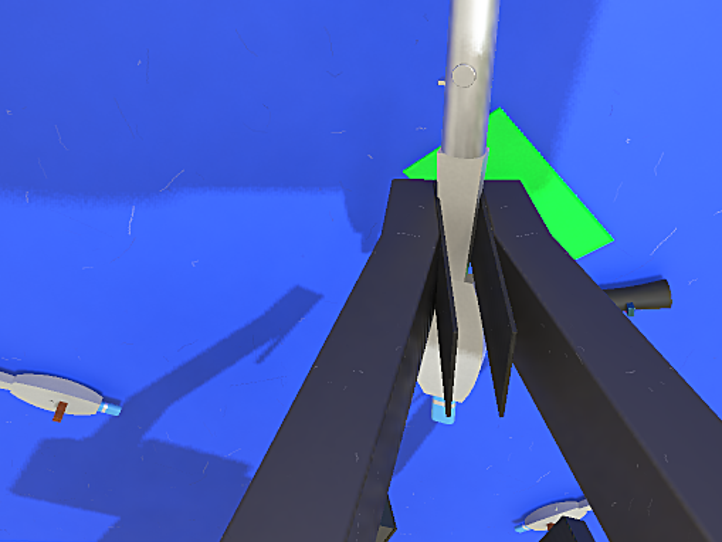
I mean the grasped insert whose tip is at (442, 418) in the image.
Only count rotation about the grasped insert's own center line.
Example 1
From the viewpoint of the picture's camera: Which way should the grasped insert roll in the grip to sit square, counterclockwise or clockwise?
Counterclockwise
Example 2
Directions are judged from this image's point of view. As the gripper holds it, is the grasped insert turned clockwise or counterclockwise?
Clockwise
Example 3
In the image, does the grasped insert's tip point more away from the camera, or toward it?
Away
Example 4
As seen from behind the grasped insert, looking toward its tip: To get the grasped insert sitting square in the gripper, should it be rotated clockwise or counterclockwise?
Counterclockwise
